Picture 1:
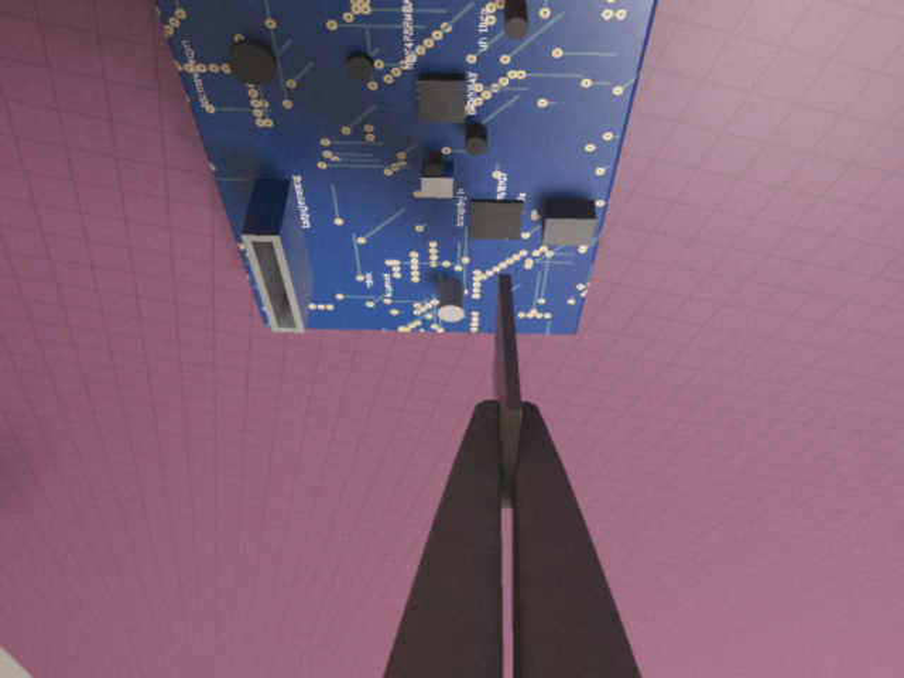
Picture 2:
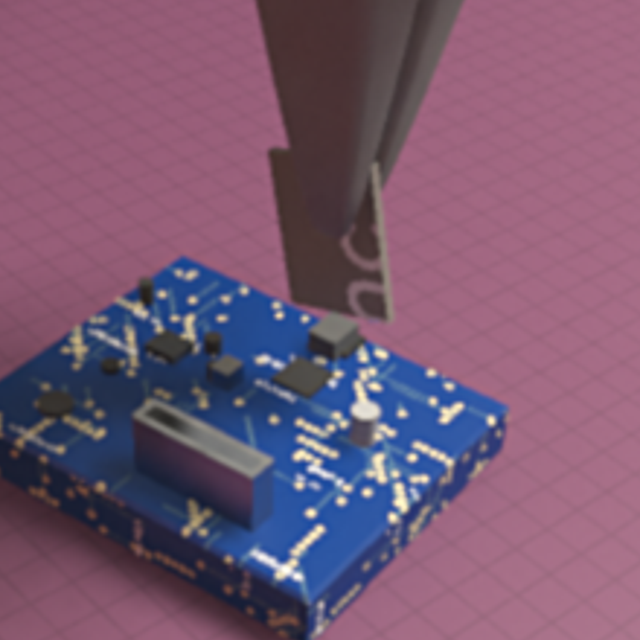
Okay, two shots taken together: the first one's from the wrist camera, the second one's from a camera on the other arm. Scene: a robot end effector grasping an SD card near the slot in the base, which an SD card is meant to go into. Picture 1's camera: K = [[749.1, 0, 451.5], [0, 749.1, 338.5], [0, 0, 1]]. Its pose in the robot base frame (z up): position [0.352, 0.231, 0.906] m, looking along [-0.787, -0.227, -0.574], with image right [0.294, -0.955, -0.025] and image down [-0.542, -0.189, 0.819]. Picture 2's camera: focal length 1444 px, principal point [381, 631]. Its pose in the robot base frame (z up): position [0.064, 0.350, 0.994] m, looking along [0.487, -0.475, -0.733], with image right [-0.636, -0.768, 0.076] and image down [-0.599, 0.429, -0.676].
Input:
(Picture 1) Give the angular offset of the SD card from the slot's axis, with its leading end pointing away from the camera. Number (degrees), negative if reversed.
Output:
13

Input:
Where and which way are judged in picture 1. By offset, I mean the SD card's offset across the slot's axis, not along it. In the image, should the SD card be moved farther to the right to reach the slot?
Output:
No

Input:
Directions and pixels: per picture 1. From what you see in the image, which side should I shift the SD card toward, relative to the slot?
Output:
The left

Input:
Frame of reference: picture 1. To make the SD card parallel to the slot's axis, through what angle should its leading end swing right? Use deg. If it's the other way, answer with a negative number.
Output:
-1
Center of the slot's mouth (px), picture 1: [275, 287]
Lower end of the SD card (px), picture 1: [501, 325]
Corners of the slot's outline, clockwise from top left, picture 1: [251, 241], [272, 241], [296, 328], [278, 327]
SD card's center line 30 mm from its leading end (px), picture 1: [509, 452]
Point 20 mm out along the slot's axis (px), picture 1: [257, 378]
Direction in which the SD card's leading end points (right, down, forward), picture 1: [0.01, -0.67, 0.74]
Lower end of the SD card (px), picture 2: [341, 312]
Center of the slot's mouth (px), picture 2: [202, 437]
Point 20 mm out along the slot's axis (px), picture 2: [200, 349]
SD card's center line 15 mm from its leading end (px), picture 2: [332, 241]
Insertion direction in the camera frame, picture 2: [-0.08, 0.68, 0.73]
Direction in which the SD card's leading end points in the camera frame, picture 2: [0.10, 0.77, 0.63]
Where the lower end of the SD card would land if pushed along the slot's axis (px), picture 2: [340, 336]
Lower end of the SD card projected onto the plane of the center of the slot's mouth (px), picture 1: [500, 299]
